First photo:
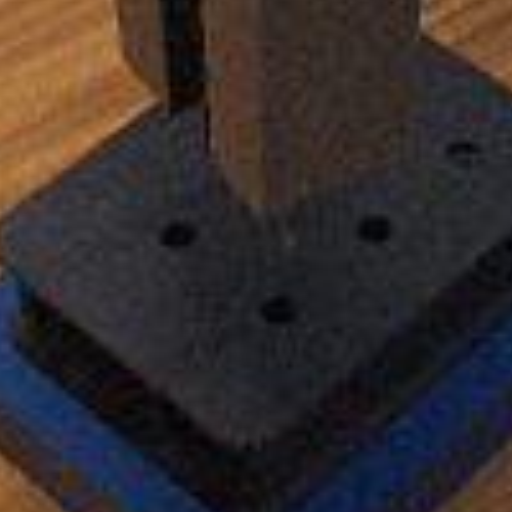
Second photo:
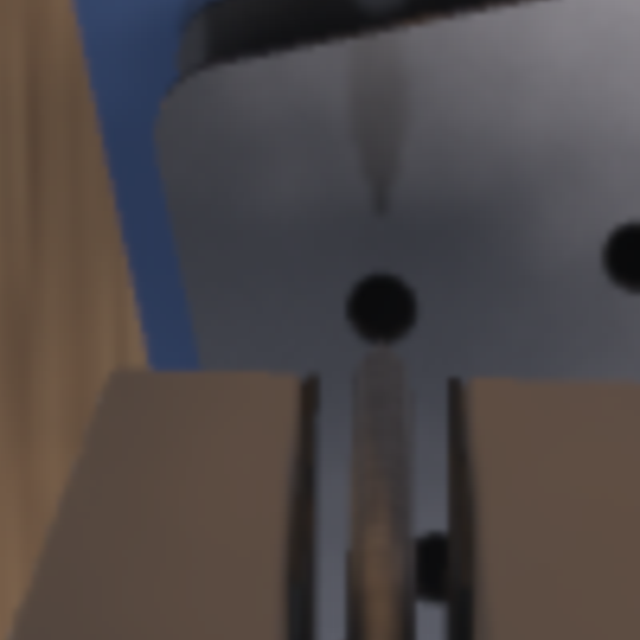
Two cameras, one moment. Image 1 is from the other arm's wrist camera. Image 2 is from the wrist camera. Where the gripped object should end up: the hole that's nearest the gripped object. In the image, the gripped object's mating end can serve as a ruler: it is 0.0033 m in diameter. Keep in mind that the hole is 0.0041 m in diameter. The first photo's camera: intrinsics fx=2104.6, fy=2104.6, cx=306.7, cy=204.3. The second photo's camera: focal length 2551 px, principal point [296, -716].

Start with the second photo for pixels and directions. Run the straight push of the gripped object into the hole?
Yes. It's lined up and straight, so guide it straight in.
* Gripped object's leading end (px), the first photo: [276, 275]
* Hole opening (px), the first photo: [278, 308]
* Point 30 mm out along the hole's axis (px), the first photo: [272, 125]
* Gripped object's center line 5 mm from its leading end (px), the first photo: [275, 246]
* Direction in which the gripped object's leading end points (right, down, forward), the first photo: [0.01, 0.66, 0.75]
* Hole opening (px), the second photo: [381, 309]
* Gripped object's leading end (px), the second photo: [382, 346]
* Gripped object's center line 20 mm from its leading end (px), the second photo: [381, 499]
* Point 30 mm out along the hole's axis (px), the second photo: [379, 537]
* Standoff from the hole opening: 5.9 mm
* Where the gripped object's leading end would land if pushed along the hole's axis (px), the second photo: [382, 308]
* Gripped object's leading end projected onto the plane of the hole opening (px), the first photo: [277, 308]
